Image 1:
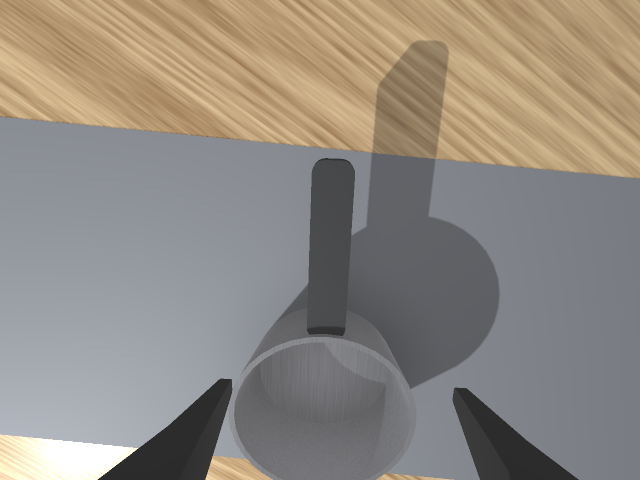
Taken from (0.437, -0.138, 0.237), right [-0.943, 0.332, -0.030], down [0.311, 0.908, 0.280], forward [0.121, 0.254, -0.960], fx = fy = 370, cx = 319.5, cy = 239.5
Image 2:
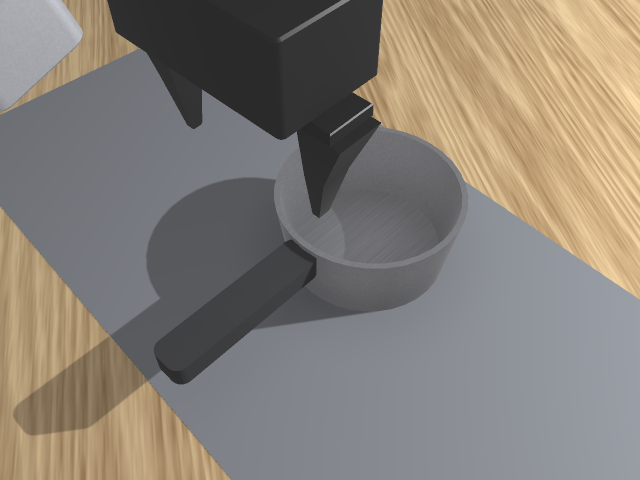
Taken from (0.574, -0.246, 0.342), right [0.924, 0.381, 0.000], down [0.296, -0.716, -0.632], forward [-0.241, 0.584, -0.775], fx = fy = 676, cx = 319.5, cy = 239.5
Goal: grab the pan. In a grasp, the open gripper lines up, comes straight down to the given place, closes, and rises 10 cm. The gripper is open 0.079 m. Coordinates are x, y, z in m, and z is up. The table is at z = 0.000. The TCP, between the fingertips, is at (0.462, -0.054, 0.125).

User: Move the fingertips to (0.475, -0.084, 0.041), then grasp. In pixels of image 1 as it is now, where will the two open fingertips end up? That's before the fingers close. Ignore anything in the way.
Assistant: (229, 248) and (370, 252)

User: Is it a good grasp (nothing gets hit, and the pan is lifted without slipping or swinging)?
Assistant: No.
